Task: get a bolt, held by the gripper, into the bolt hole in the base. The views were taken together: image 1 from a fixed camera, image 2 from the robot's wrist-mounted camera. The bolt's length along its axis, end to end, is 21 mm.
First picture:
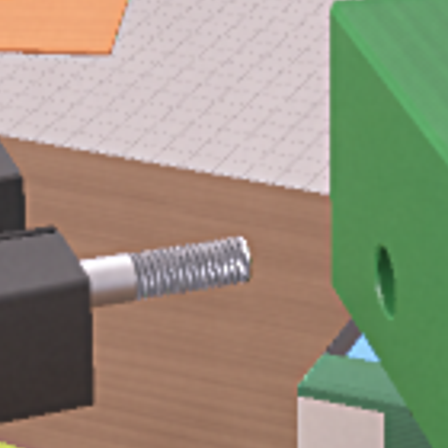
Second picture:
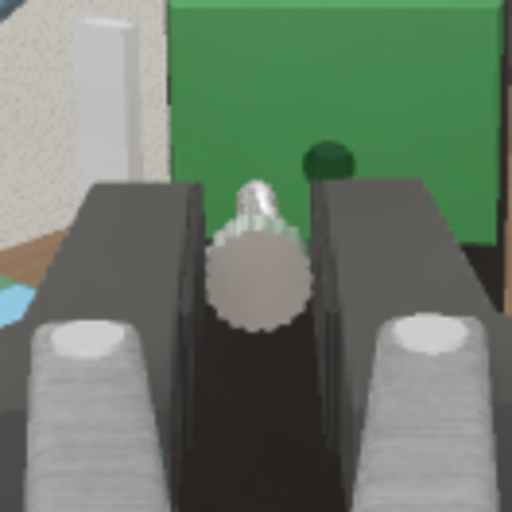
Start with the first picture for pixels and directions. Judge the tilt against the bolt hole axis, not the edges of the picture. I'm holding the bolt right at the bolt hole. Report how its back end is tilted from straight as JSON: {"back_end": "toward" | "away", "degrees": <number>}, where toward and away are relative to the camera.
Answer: {"back_end": "toward", "degrees": 4}

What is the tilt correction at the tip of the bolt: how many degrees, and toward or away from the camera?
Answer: 4° toward the camera

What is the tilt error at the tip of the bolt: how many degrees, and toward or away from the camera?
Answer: 4° away from the camera

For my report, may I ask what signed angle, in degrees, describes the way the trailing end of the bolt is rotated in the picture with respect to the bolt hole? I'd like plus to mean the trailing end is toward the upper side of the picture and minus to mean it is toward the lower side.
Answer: -3°

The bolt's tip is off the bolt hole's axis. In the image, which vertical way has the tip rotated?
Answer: Up

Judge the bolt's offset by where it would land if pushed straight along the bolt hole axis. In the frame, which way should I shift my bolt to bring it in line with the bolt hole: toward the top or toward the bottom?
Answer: bottom

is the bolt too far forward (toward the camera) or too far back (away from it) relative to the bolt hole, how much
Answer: too far back, 6.2 mm
